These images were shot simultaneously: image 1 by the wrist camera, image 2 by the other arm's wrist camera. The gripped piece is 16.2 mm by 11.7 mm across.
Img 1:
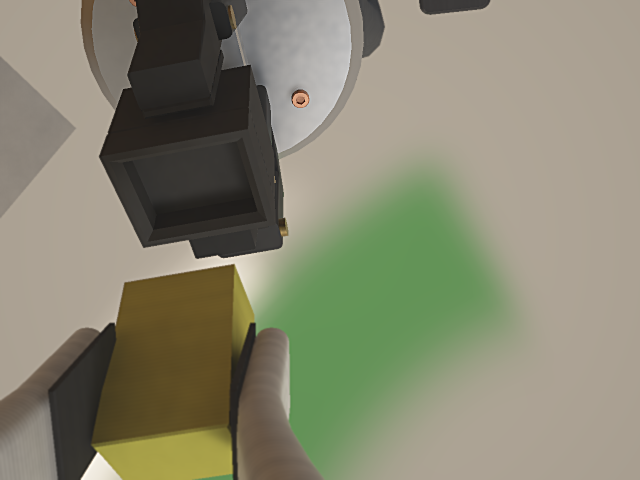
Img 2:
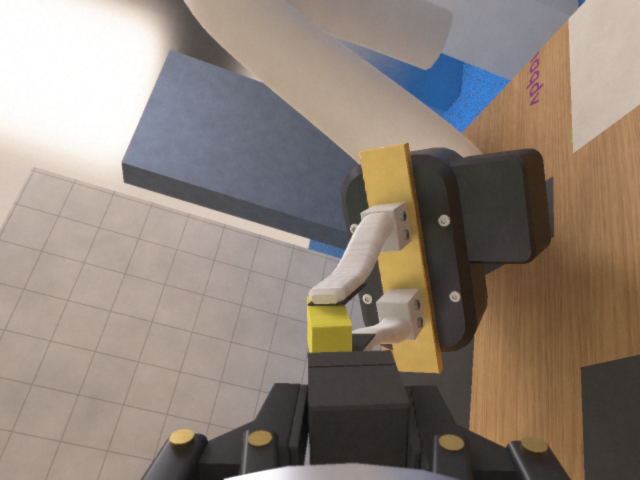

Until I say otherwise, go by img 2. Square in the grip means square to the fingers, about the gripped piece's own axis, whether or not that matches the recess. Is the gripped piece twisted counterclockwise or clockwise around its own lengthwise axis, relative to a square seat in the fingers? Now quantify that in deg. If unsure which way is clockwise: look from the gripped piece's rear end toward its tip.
Counterclockwise, 10 degrees

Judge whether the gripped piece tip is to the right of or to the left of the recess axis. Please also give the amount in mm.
Left, 3.1 mm

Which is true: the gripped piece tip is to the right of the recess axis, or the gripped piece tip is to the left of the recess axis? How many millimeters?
Left, 3.1 mm

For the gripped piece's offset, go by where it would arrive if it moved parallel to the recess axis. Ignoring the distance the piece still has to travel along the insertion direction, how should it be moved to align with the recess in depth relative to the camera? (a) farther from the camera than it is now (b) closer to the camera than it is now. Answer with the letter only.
a

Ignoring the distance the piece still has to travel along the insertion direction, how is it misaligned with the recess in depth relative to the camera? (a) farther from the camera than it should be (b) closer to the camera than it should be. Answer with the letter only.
b

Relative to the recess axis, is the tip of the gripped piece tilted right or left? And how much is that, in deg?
Right, 3 degrees

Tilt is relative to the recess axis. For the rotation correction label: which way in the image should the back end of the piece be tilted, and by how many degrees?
Right, 3°

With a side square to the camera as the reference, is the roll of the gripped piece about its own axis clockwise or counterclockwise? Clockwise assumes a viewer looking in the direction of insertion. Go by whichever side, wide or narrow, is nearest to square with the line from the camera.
Counterclockwise
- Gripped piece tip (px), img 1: [192, 297]
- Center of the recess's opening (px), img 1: [192, 192]
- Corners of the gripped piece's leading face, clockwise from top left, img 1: [124, 280], [234, 262], [254, 313], [153, 329]
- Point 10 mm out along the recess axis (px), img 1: [186, 230]
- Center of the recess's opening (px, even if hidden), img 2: [349, 396]
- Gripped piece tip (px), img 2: [332, 352]
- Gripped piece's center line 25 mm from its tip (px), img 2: [324, 318]
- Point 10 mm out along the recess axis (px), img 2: [346, 376]
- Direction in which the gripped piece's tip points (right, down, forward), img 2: [0.09, 0.25, -0.96]
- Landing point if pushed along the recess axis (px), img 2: [336, 393]
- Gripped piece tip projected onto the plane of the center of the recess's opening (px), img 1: [203, 205]

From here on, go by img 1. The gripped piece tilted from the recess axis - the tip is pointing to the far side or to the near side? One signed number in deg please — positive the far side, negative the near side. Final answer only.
-3

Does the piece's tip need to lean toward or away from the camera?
It needs to lean away from the camera.

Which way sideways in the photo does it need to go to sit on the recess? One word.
left

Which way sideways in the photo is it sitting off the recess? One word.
right

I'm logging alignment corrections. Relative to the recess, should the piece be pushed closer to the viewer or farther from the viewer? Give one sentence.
It should be pushed closer to the viewer.

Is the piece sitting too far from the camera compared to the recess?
Yes
